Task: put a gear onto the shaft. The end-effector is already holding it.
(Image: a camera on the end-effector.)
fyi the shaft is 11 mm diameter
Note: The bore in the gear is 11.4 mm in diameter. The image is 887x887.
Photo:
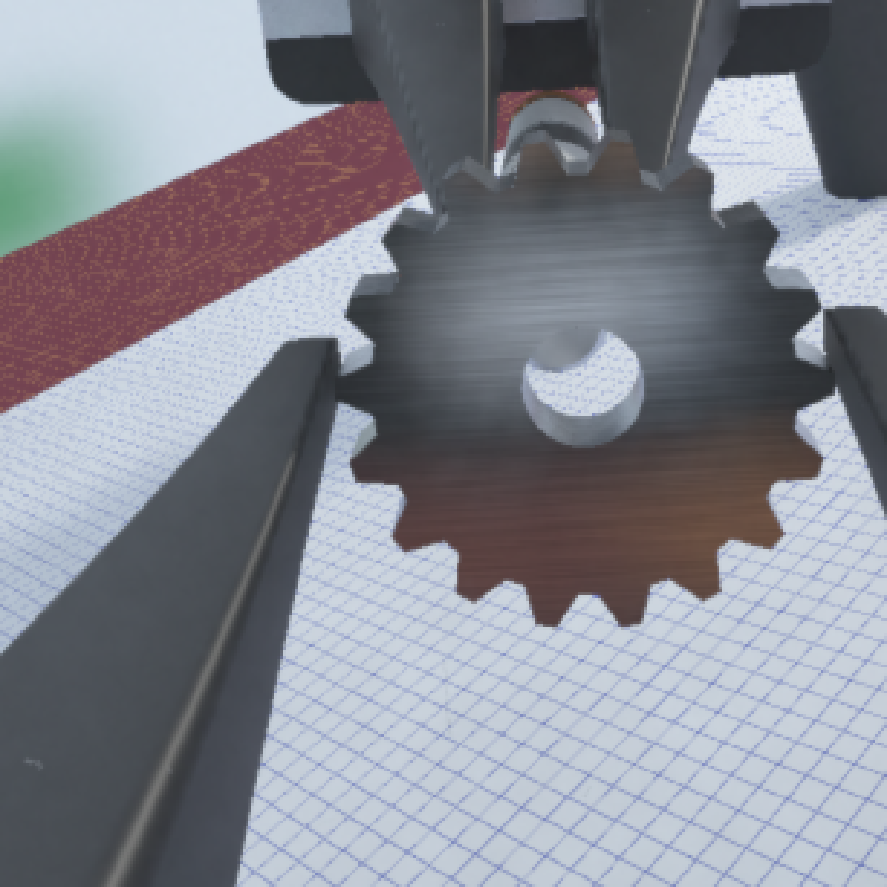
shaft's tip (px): (555, 322)
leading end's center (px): (581, 360)
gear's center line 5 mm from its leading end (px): (582, 376)
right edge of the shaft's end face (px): (601, 320)
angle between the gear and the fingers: 12 deg
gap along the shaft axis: 6 mm
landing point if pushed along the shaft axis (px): (579, 342)
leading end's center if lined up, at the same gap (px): (556, 339)
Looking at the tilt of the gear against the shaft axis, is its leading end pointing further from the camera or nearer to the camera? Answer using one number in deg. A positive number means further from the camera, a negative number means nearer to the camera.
0
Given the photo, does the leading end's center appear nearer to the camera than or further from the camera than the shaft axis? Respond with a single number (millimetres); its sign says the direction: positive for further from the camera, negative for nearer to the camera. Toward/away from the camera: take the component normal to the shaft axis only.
2
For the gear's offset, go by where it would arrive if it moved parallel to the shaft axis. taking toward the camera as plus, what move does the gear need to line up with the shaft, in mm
+2 mm
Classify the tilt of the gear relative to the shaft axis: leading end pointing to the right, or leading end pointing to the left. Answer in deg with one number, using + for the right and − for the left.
0
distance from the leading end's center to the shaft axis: 3 mm
